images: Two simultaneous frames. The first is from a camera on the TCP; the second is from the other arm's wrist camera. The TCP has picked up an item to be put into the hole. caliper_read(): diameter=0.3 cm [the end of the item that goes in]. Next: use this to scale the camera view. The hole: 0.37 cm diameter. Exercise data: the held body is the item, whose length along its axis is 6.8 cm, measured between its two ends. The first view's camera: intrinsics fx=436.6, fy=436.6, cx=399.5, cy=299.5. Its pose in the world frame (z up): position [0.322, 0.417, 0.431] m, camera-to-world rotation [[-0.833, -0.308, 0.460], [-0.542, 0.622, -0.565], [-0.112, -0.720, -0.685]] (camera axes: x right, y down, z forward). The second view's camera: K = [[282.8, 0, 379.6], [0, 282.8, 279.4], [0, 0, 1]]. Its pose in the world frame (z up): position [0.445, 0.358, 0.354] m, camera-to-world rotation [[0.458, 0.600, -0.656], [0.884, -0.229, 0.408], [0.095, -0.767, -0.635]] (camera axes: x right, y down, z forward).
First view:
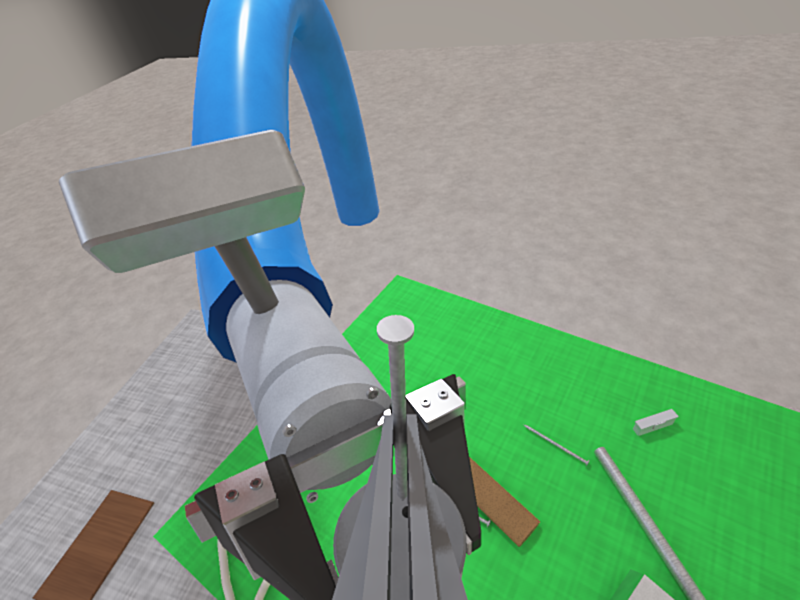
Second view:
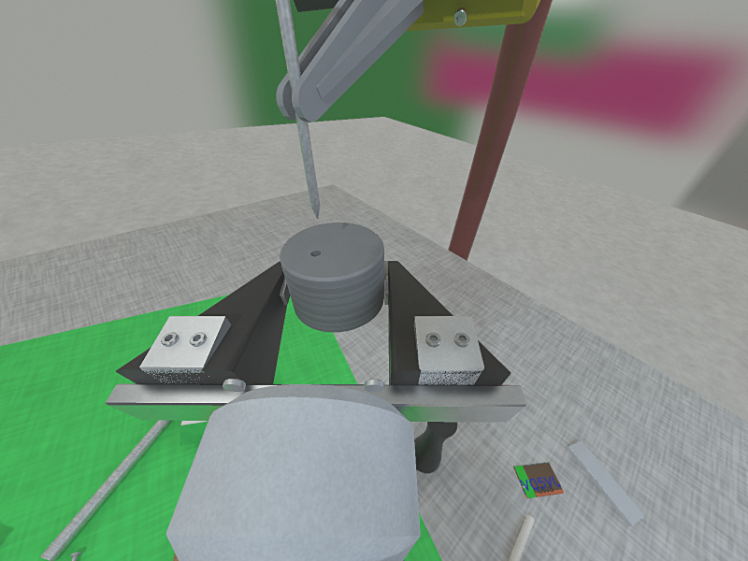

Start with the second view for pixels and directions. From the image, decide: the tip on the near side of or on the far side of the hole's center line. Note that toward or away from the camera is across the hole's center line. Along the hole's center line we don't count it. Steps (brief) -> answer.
The second view: tip at (317, 218), hole at (315, 253)
The first view: tip at (402, 500), hole at (407, 511)
Let g be the gap along the axis, d the offset away from the second view's camera, and s the offset to the right in the second view
s ≈ 2.7 mm
In the second view it looks 11.6 mm out along the axis: 0.83 g + 0.55 d - 0.01 s = 11.6
In the first view it looks 2.9 mm out along the axis: 0.4 g - 0.66 d - 0.63 s = 2.9
Solving: g = 13.3 mm, d = 1.1 mm
=> far side

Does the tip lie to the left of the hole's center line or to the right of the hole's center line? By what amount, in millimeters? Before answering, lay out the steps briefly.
Tip at (317, 218), hole at (315, 253)
Gap along the axis ≈ 13.2 mm
Pushed straight in, it lands at (323, 251)
Its miss has a component of 7.6 px right
Scale that way ≈ 2.79 px/mm
Offset = 7.6 / 2.79 = 2.7 mm
=> 2.7 mm right

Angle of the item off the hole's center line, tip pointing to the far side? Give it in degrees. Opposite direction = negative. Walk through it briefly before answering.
If it were straight, the item would be seen about 63° from end-on
It's seen about 64° from end-on
Its tail end leans 64 - 63 = 1° to the far side, so its tip points to the near side
=> -1
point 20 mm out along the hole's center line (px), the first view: (407, 479)
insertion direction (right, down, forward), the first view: [0.02, 0.76, 0.65]
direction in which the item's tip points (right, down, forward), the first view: [0.02, 0.76, 0.65]
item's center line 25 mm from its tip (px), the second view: (304, 137)
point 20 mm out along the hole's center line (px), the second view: (305, 201)
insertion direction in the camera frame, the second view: [0.01, 0.77, 0.64]
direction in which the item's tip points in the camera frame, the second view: [0.01, 0.77, 0.64]
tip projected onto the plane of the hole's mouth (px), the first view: (403, 520)
